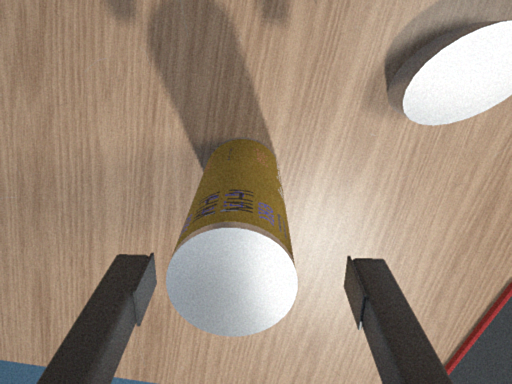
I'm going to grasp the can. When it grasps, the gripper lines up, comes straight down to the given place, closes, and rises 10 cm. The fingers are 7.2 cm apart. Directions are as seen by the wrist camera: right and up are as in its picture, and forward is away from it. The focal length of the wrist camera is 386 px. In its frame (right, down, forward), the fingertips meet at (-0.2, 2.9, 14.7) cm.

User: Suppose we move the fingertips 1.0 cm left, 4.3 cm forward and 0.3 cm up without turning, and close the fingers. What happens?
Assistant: It's held firmly, and lifts cleanly.

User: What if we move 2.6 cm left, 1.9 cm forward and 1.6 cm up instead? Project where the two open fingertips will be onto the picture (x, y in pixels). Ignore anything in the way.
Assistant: (105, 222) and (273, 225)
